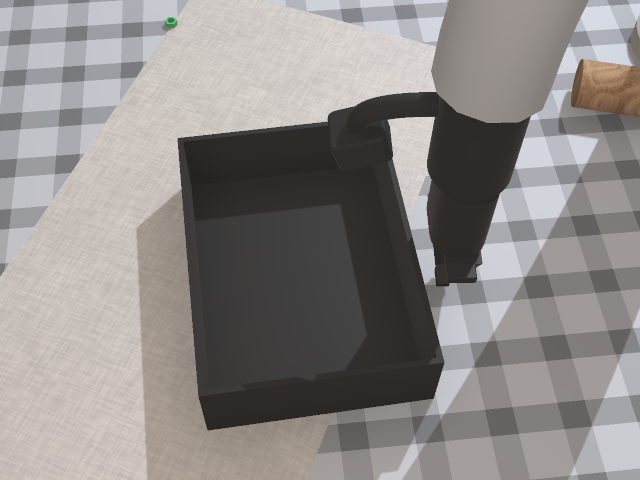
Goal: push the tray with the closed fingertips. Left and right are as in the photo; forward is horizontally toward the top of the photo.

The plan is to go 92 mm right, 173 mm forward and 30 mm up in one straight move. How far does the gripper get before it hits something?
All the way
